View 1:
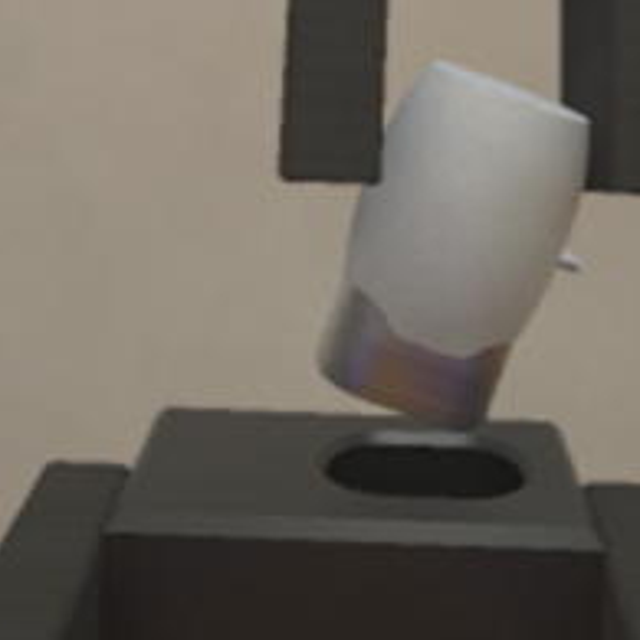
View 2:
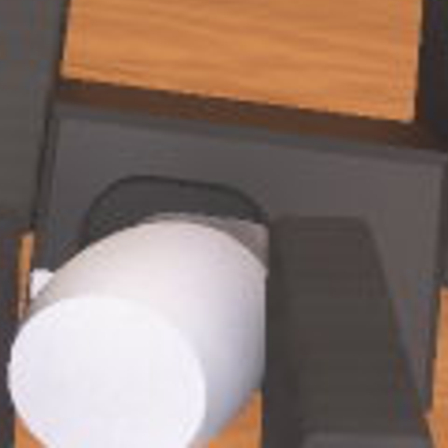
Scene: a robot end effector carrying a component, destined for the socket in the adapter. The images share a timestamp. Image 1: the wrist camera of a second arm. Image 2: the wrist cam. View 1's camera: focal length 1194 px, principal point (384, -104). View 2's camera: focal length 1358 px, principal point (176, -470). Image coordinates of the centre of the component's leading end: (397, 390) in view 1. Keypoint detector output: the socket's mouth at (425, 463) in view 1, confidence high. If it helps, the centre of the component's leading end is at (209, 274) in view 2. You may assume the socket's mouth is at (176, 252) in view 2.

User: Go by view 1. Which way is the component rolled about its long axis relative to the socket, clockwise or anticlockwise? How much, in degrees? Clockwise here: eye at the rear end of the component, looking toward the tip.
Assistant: anticlockwise, 6 deg
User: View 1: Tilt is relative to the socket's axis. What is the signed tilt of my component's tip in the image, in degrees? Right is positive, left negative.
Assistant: -19°
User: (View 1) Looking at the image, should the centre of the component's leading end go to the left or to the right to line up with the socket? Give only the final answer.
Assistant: right
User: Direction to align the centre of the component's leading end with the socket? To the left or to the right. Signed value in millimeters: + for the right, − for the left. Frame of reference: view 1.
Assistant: 3
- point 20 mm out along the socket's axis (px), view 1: (432, 267)
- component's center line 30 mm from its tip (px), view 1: (501, 116)
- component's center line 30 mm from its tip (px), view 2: (115, 371)
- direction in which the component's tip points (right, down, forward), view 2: [0.29, 0.24, 0.93]
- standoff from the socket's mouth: 7 mm
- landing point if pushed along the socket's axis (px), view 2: (205, 251)
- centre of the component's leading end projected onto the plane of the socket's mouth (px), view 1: (394, 463)
